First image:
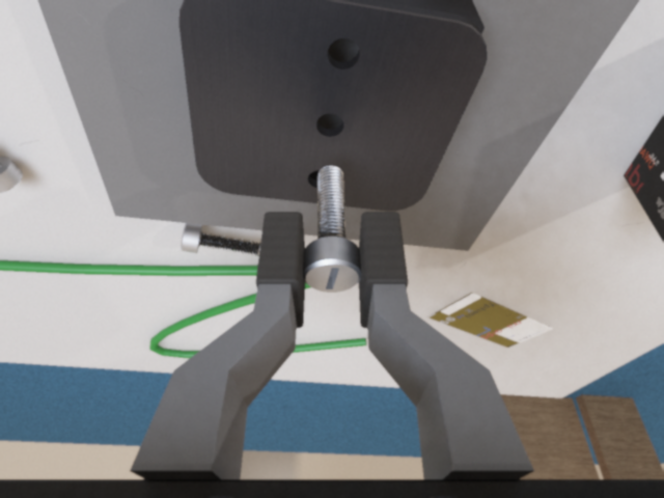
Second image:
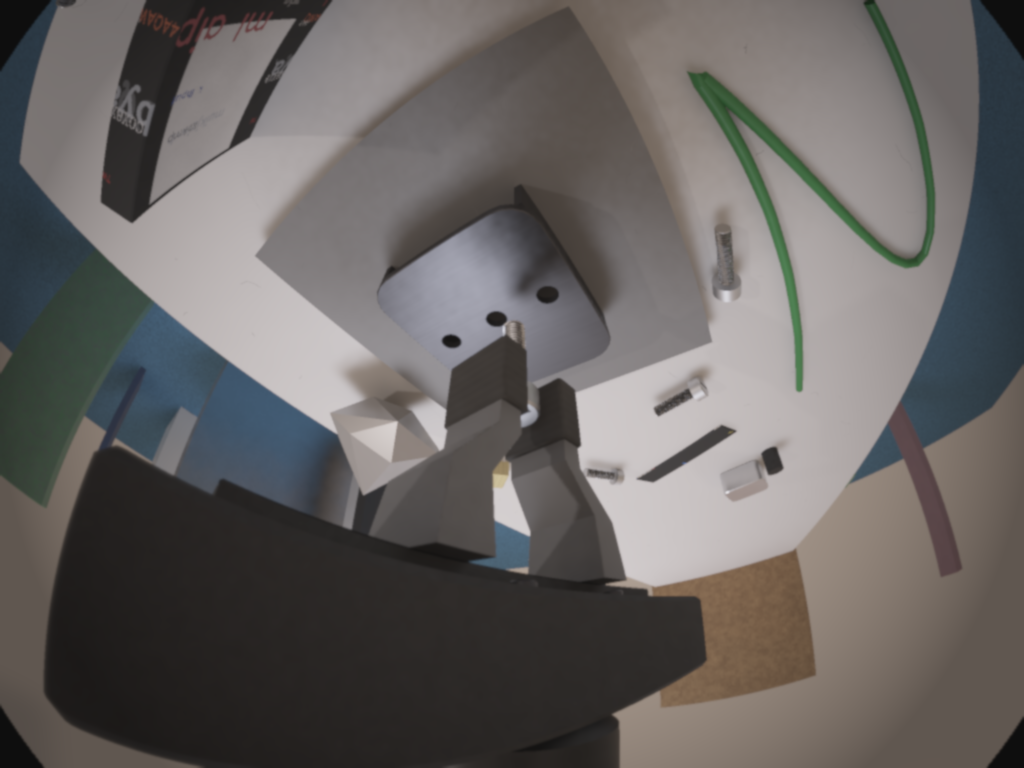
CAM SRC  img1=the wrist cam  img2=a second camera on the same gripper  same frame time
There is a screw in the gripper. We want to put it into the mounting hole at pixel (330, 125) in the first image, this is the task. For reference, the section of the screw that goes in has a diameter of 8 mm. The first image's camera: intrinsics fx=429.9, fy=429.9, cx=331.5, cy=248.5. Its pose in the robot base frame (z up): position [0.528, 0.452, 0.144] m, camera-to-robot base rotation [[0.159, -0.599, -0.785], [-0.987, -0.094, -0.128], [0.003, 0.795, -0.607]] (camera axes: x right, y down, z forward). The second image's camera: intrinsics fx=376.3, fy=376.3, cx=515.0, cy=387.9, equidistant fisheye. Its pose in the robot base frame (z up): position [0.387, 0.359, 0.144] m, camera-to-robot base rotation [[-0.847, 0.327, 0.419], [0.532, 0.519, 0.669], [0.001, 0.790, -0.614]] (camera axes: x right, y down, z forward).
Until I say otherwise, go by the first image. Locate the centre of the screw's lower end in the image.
[330, 174]
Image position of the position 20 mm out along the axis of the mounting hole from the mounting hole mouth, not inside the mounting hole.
[330, 169]
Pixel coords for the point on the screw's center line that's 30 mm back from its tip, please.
[331, 252]
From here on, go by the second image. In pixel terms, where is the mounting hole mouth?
[496, 319]
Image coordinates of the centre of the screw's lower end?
[514, 327]
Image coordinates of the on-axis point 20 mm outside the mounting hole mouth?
[494, 356]
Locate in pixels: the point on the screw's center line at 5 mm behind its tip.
[514, 337]
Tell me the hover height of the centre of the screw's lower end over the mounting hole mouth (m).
0.012 m
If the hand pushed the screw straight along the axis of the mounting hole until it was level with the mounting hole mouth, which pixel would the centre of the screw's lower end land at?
[514, 306]
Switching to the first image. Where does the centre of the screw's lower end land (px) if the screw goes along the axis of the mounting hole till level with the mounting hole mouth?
[330, 149]
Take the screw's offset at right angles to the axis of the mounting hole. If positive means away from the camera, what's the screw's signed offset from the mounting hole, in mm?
+9 mm
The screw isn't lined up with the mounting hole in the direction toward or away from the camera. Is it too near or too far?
Too far
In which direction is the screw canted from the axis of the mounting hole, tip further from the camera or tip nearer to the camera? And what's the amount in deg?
Nearer, 1°
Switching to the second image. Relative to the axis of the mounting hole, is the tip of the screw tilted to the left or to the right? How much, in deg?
0°
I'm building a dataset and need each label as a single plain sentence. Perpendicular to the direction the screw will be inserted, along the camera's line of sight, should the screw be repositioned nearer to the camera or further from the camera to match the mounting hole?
It should be repositioned further from the camera.
